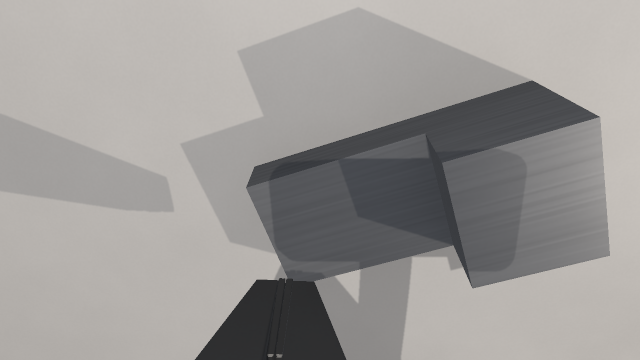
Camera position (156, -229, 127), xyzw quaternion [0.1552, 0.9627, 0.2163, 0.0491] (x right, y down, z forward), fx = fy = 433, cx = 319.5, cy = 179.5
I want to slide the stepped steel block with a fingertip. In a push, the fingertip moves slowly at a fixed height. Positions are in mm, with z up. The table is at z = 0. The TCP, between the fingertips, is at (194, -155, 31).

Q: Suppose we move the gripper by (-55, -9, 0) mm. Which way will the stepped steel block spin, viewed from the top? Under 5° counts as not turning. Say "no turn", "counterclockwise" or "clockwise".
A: no turn

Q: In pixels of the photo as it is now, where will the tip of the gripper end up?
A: (474, 215)

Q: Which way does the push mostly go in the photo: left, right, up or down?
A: right

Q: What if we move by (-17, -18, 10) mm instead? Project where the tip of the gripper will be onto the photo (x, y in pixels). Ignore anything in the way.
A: (321, 248)
